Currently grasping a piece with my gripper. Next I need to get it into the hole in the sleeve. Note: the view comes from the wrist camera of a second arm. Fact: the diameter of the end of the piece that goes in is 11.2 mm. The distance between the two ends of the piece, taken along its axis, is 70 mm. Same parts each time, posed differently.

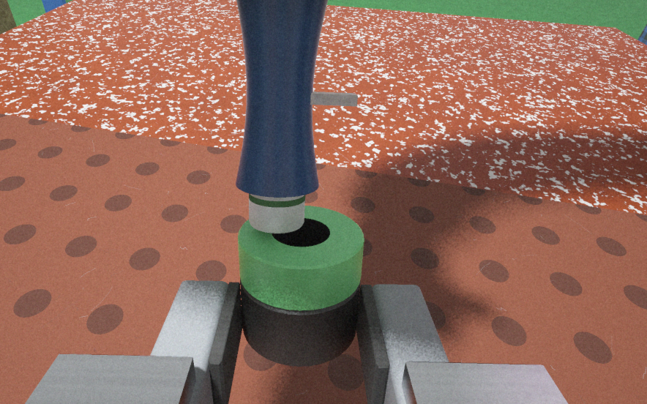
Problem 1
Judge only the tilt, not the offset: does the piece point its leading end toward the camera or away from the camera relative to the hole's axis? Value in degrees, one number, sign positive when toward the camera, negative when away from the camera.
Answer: +5

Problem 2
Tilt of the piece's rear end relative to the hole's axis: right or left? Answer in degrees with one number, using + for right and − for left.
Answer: +2

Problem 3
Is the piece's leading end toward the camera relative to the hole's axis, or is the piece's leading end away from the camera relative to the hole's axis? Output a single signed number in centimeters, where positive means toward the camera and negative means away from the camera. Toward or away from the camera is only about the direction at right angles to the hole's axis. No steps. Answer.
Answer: -0.11

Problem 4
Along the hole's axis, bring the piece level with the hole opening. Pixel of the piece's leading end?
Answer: [276, 228]

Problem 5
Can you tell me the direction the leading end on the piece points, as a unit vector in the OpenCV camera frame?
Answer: [-0.04, 0.95, 0.30]

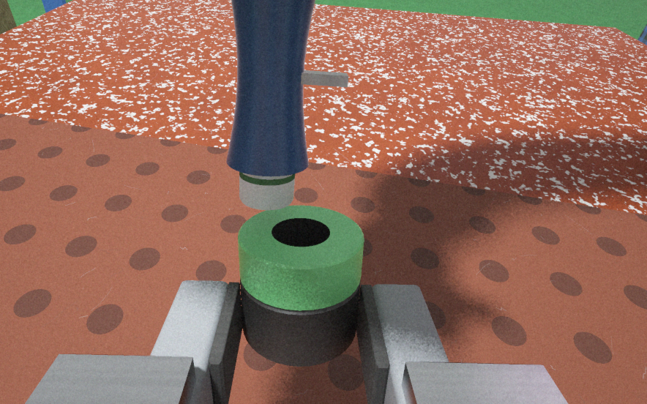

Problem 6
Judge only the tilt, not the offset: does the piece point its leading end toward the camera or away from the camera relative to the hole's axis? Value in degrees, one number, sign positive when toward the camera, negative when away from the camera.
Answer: 0

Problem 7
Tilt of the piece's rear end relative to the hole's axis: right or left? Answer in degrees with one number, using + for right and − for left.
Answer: +3

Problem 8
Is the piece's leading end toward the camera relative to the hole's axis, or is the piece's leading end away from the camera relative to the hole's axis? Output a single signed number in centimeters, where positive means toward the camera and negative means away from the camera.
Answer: -0.48

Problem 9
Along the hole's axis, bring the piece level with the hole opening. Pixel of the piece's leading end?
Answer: [267, 220]

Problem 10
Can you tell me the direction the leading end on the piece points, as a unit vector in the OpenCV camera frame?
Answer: [-0.06, 0.92, 0.39]

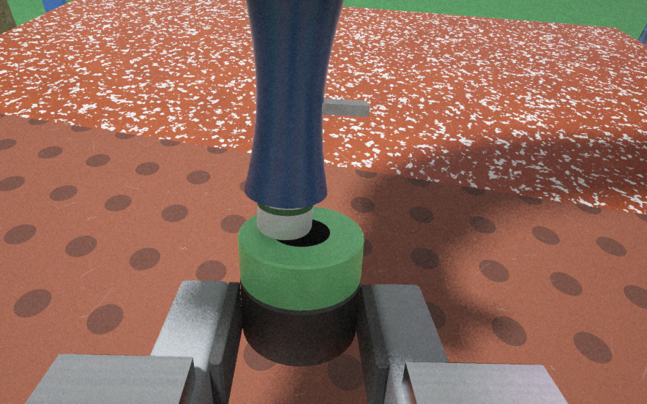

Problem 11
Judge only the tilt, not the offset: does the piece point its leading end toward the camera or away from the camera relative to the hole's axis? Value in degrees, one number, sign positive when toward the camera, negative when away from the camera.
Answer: -1

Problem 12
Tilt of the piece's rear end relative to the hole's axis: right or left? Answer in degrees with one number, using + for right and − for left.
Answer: +2

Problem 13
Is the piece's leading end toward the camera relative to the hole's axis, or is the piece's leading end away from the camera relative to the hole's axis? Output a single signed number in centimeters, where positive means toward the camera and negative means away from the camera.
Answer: -0.14

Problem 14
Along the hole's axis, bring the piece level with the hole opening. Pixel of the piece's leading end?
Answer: [284, 228]

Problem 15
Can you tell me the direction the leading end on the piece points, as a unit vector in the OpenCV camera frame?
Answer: [-0.05, 0.92, 0.39]

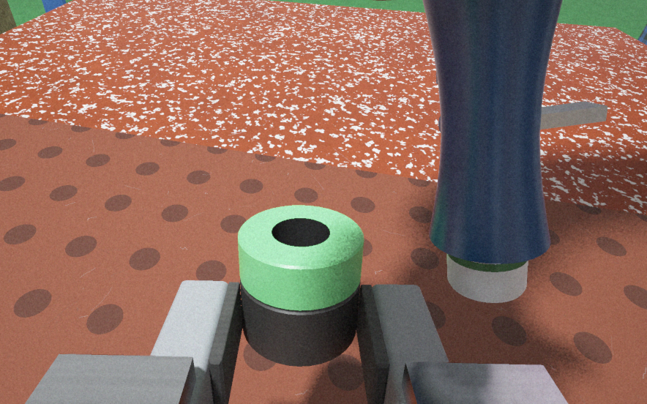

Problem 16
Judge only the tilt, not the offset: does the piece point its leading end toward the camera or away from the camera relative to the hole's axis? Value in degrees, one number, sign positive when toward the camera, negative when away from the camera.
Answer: +1

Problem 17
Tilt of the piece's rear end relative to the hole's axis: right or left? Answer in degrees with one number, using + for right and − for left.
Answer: -9

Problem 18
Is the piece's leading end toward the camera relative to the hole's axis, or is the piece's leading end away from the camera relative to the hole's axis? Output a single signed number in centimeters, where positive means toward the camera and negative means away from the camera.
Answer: +1.10

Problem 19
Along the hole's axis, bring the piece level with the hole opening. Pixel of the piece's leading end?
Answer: [483, 291]

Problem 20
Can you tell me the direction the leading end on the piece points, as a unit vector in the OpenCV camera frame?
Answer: [0.14, 0.93, 0.33]

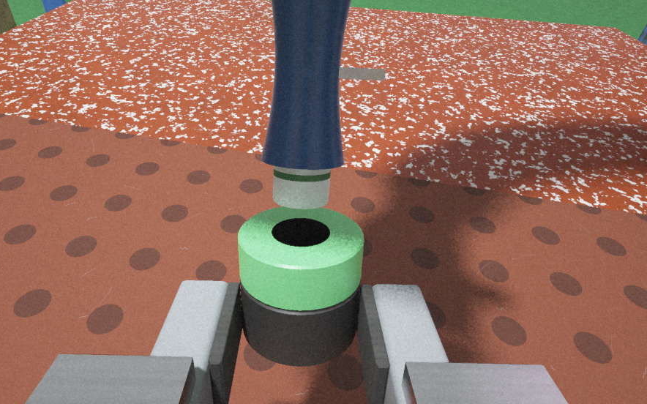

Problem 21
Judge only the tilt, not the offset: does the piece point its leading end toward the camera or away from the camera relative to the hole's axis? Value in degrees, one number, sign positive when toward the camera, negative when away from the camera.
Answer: +8

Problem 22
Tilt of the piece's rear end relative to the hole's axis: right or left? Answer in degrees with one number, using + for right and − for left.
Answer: +2

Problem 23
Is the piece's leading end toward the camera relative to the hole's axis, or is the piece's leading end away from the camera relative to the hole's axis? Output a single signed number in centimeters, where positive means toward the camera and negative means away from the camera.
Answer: -0.19

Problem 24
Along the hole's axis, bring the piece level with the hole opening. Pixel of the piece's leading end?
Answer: [300, 226]

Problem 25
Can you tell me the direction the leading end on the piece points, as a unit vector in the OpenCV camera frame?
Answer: [-0.05, 0.97, 0.25]

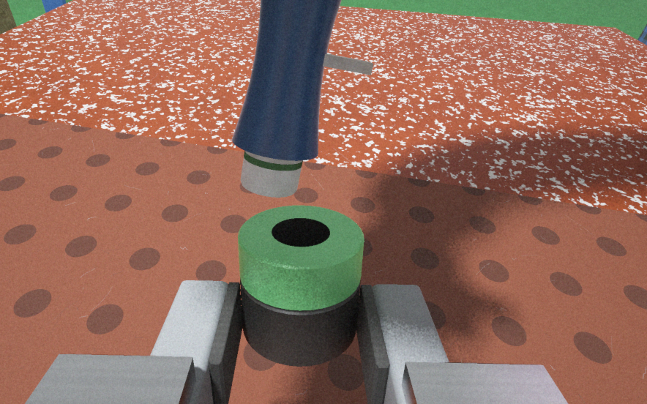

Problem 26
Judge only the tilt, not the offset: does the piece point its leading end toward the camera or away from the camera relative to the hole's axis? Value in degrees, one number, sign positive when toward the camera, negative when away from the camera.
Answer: +1

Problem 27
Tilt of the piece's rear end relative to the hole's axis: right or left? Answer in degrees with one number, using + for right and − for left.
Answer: +10

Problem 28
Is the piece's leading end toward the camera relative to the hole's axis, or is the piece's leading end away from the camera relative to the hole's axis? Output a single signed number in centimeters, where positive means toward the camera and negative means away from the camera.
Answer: -0.12

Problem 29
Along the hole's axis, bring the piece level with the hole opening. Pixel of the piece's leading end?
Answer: [269, 228]

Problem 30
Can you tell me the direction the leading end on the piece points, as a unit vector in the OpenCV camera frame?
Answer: [-0.18, 0.92, 0.35]

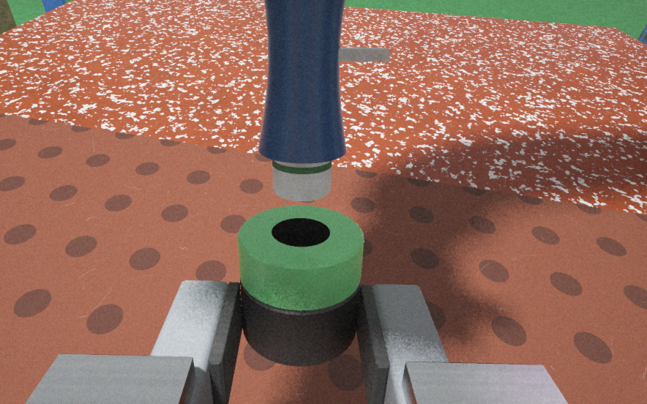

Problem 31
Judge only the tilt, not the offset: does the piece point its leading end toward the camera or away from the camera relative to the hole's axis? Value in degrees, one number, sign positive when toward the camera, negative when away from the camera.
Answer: 0

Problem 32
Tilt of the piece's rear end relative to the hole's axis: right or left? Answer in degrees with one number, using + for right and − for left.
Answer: 0

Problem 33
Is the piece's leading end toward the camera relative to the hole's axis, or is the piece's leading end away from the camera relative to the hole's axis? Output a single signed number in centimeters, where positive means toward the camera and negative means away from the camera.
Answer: 0.00

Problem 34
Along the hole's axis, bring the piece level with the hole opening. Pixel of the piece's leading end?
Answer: [300, 231]

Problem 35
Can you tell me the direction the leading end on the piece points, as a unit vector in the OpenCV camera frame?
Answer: [-0.01, 0.92, 0.38]

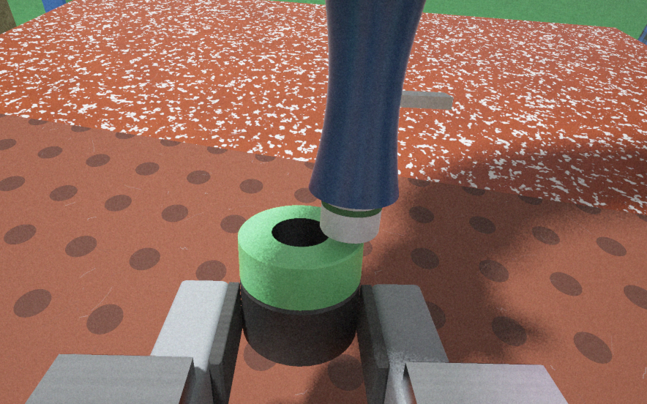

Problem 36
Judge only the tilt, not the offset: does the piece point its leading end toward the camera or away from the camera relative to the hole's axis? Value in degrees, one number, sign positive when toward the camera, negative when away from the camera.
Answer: -1

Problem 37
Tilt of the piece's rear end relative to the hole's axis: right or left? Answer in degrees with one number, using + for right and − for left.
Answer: +2

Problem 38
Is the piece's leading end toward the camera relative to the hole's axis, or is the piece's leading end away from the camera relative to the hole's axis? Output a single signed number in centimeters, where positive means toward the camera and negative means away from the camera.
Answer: +0.30

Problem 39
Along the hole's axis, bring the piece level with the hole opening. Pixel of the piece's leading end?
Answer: [347, 241]

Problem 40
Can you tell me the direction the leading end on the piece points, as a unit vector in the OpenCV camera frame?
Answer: [-0.05, 0.92, 0.39]
